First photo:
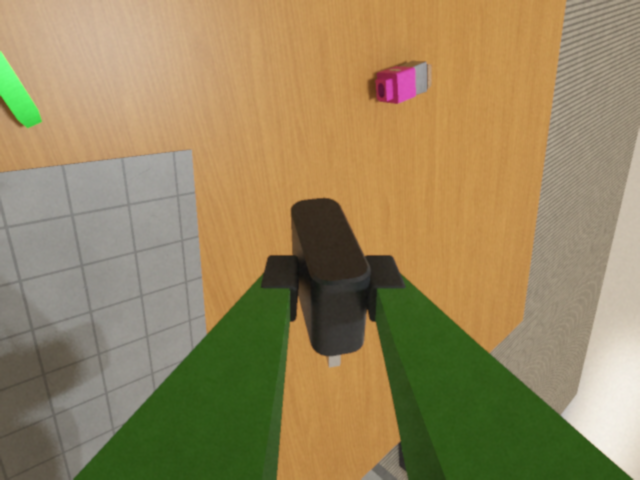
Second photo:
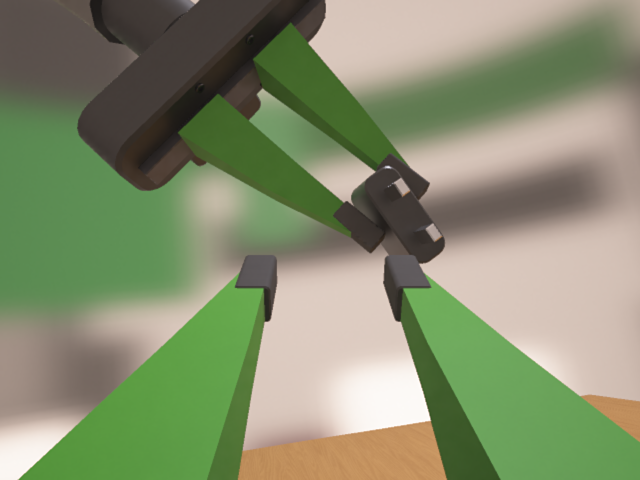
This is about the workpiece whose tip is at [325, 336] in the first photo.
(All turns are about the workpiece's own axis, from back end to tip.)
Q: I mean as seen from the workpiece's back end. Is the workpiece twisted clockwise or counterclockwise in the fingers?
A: counterclockwise
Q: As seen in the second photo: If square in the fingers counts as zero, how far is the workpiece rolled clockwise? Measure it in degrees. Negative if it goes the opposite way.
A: 12
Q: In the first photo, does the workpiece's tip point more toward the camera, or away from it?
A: away
